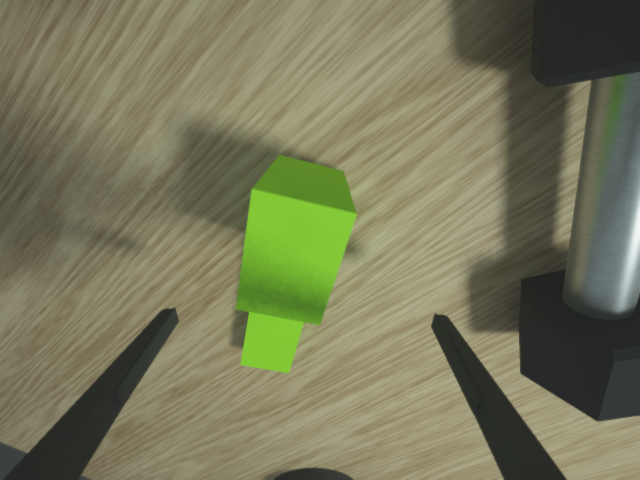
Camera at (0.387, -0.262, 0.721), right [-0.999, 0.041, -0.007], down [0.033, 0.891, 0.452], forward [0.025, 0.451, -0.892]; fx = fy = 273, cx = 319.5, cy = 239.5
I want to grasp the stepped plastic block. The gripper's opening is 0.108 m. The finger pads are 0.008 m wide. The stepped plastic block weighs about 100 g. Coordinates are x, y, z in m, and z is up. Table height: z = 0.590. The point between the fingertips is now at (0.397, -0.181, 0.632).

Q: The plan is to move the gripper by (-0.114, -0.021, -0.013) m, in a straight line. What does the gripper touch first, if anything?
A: The stepped plastic block

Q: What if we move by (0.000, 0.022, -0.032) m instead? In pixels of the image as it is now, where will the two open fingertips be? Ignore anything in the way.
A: (215, 305) and (406, 309)
